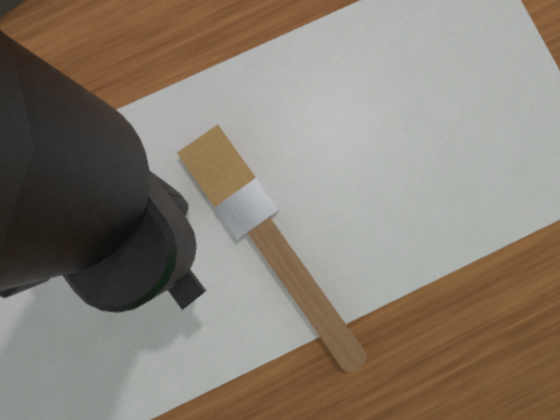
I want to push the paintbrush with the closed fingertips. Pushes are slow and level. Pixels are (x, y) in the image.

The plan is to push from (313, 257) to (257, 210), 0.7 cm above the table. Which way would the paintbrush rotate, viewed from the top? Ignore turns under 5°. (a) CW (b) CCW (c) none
c
